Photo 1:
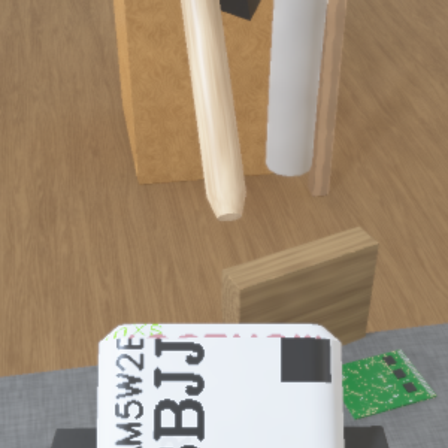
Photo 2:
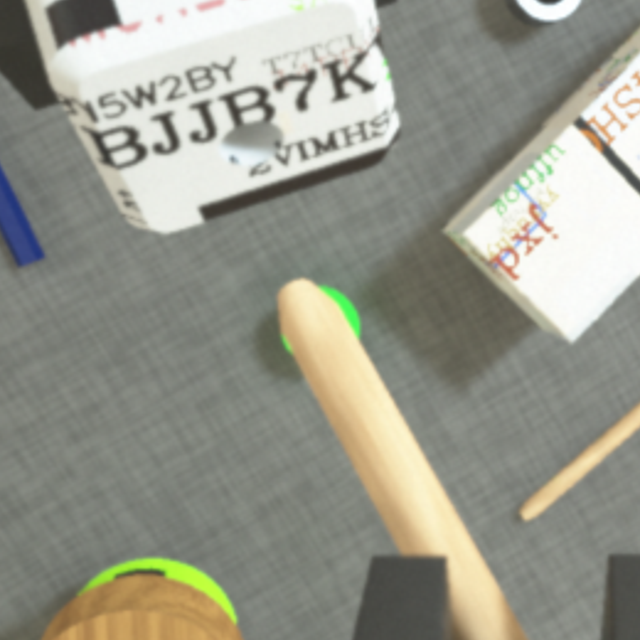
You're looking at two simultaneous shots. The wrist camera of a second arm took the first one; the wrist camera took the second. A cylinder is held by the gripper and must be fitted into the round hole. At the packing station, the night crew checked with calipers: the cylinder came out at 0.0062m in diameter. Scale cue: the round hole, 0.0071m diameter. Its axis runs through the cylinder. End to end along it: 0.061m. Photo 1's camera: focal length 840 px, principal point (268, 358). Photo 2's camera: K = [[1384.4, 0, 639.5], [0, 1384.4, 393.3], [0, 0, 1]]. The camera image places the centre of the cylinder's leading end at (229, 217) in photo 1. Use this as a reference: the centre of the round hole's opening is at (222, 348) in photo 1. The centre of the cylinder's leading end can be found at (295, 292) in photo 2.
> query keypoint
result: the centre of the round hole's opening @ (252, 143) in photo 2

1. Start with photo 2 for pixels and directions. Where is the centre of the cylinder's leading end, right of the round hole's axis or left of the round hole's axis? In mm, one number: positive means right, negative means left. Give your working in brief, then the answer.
Tip at (295, 292), round hole at (252, 143)
Gap along the axis ≈ 20.5 mm
Pushed straight in, it lands at (239, 141)
Its miss has a component of 11.1 px left
Scale that way ≈ 9.48 px/mm
Offset = 11.1 / 9.48 = 1.2 mm
So: -1.2
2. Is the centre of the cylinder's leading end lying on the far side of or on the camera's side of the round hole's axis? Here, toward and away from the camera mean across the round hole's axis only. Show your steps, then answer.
Photo 2: tip at (295, 292), round hole at (252, 143)
Photo 1: tip at (229, 217), round hole at (222, 348)
Let g be the gap along the axis, d the offset away from photo 2's camera, and s the offset to the right in photo 2
s ≈ -1.2 mm
In photo 2 it looks 15.2 mm out along the axis: 0.77 g + 0.63 d = 15.2
In photo 1 it looks 20.3 mm out along the axis: 0.98 g - 0.19 d = 20.3
Solving: g = 20.5 mm, d = -1.0 mm
So: Camera's side
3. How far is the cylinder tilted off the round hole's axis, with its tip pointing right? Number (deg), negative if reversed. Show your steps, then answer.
Tip at (295, 292)
30 mm back along its center line: (426, 529)
If it were straight, that would be at (390, 550)
The difference has a component of 41.5 px right
At about 11.01 px/mm, that's 41.5 / 11.01 = 3.8 mm
Its back end leans asin(3.8 / 30) = 7° that way, so its tip points left
So: -7
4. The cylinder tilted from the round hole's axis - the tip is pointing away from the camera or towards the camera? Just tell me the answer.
Away
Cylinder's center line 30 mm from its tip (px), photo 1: (205, 37)
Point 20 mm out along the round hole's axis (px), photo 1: (222, 222)
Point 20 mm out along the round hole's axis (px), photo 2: (306, 290)
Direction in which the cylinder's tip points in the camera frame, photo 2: [-0.51, -0.76, 0.40]
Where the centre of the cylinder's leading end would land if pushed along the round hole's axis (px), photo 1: (230, 347)
